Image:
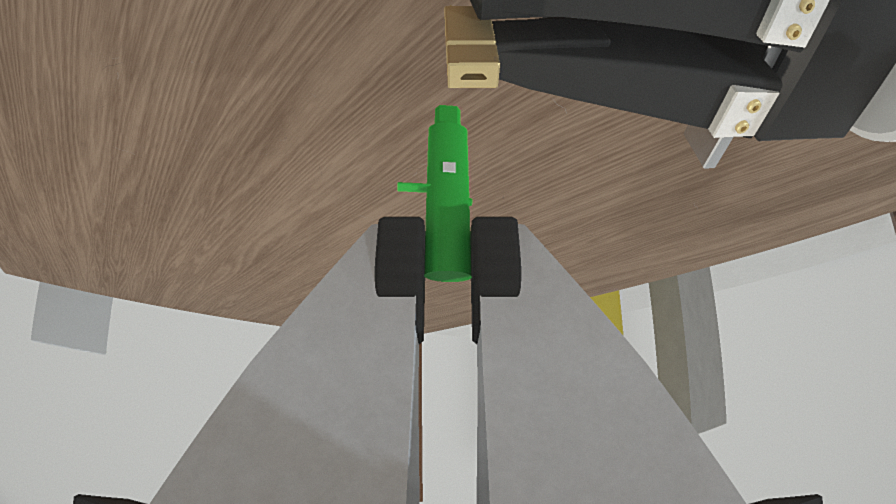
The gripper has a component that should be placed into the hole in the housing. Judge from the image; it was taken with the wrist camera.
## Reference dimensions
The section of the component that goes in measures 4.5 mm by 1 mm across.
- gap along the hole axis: 8.7 mm
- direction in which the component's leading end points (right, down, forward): [0.00, -0.88, 0.47]
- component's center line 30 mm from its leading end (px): (447, 259)
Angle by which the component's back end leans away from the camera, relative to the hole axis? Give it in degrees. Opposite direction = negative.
3
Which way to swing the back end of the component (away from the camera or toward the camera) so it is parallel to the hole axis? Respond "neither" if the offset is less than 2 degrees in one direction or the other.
toward
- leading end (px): (447, 107)
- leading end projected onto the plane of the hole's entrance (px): (446, 77)
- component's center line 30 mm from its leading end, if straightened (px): (454, 254)
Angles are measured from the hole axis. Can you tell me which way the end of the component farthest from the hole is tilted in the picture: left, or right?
Left
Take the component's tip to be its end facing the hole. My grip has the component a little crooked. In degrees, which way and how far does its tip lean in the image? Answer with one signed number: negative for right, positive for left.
-2°
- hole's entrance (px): (473, 76)
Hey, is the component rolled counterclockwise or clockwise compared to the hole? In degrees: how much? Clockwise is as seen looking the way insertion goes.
clockwise, 6 degrees
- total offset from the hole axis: 5.1 mm
